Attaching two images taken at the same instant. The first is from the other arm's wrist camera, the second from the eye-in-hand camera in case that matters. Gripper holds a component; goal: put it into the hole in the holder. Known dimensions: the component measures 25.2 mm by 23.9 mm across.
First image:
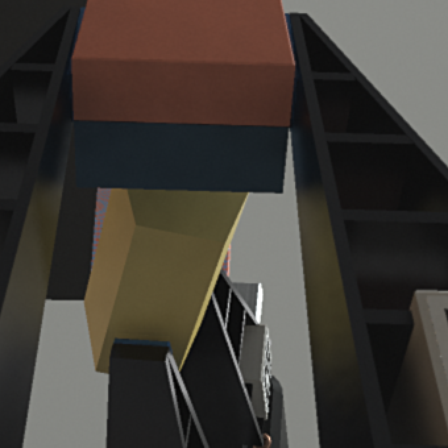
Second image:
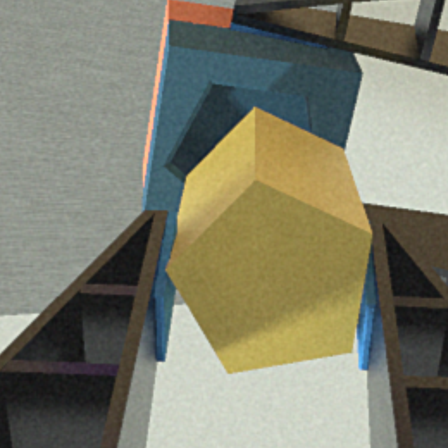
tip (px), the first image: [184, 187]
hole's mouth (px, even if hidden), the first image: [181, 131]
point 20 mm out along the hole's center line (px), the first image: [178, 219]
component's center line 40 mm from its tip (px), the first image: [142, 323]
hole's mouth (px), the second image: [250, 152]
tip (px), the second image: [269, 187]
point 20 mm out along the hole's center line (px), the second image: [260, 210]
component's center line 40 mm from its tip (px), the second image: [274, 276]
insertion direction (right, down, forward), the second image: [-0.12, -0.46, 0.88]
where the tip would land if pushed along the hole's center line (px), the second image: [263, 158]
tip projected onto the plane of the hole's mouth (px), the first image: [186, 140]
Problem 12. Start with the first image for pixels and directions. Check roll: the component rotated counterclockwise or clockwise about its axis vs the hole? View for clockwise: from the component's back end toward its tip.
clockwise
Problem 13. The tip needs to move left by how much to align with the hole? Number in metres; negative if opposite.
+0.001
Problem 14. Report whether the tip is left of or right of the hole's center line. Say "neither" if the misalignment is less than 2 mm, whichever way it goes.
neither
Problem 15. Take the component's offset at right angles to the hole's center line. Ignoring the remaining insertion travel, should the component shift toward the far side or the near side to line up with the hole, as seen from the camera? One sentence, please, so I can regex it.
It should shift toward the far side.
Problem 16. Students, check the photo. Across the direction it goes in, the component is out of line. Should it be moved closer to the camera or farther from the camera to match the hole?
Farther
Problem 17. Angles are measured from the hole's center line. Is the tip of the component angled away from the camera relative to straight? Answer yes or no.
no
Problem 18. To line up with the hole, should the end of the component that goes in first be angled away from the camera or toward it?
away
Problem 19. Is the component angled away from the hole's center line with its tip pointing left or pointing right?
right
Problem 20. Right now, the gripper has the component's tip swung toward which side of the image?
Right
